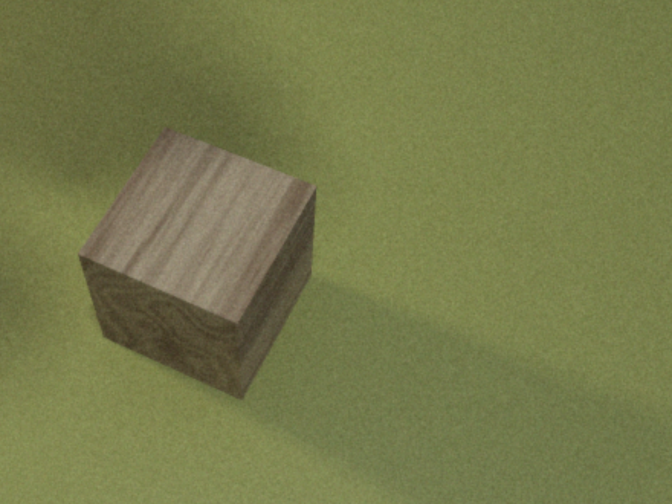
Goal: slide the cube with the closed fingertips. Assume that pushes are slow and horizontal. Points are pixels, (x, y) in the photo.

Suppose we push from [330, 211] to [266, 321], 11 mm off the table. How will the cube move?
It slides, and turns clockwise by about 45° (seen from above).
